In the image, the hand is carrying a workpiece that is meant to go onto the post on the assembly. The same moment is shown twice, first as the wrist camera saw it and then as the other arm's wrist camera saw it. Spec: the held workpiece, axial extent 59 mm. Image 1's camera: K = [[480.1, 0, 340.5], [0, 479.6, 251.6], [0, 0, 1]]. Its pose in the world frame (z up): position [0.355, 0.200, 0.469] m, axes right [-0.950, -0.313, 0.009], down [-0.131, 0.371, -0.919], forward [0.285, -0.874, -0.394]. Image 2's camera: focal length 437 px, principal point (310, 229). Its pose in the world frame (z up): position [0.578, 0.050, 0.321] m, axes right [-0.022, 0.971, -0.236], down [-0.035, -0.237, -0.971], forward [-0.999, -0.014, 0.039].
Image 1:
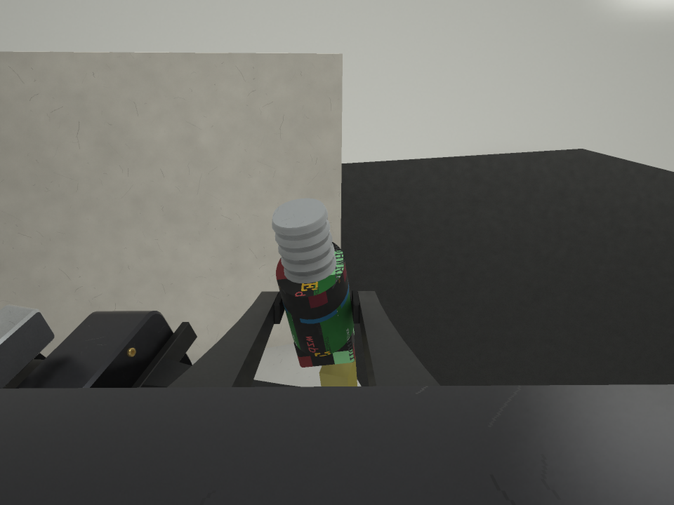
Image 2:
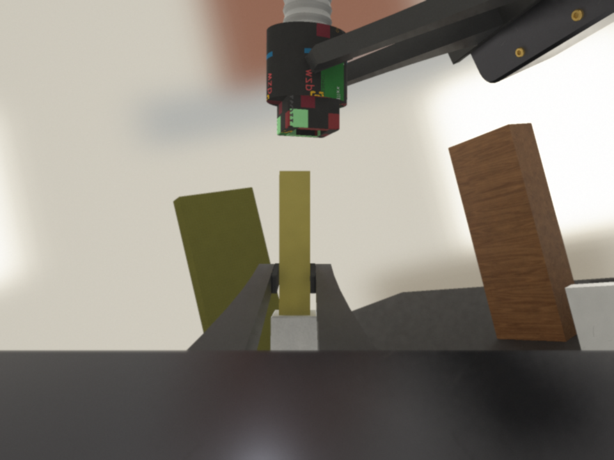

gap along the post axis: 16 mm
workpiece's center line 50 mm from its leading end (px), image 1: (303, 235)
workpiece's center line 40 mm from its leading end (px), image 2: (307, 29)
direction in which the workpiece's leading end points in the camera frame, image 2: [0.00, 1.00, 0.04]
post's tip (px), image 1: (337, 364)
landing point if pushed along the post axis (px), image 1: (331, 372)
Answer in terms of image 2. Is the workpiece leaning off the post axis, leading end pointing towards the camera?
no
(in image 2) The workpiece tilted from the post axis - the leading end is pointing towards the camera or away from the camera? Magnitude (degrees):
away, 4°
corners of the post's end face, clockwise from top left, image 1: (328, 350), (355, 355), (347, 378), (319, 372)
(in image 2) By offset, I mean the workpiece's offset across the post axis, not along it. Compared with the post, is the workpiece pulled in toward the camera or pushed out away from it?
Pulled in
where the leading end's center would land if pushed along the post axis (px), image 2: (307, 172)
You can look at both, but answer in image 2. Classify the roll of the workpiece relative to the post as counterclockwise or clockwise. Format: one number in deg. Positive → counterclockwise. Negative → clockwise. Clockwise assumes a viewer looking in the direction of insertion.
17
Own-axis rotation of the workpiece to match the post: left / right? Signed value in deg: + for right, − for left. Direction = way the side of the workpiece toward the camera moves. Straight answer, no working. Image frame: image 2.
-17
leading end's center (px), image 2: (307, 132)
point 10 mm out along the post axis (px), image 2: (295, 148)
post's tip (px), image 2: (295, 173)
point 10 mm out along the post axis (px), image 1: (335, 347)
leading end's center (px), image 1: (327, 345)
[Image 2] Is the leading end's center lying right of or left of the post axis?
right
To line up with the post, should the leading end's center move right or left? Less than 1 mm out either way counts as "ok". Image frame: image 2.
left
